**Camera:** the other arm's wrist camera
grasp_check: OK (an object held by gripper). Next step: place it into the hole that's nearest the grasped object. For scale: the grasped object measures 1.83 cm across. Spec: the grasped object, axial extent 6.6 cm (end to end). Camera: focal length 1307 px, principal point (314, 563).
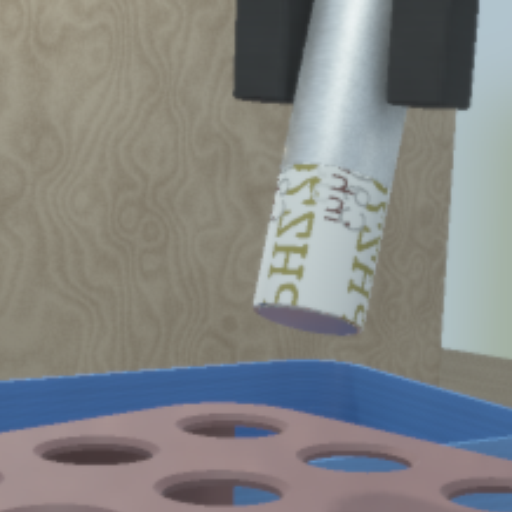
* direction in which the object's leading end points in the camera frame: [-0.20, 0.98, -0.02]
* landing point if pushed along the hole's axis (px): (302, 461)
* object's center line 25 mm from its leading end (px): (337, 171)
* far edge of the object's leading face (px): (305, 331)
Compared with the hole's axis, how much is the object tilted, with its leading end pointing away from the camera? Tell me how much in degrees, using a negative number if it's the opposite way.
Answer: -19
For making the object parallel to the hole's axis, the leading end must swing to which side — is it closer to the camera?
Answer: no
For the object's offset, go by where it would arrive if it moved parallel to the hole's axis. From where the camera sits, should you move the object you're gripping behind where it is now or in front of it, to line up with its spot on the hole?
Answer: Behind
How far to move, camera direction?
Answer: 4.6 mm away from the camera.
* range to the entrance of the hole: 22.5 cm
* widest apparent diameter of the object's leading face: 112 px
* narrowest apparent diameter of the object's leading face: 22 px
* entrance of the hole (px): (357, 456)
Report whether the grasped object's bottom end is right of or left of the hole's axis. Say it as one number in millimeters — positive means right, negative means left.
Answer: -9.4
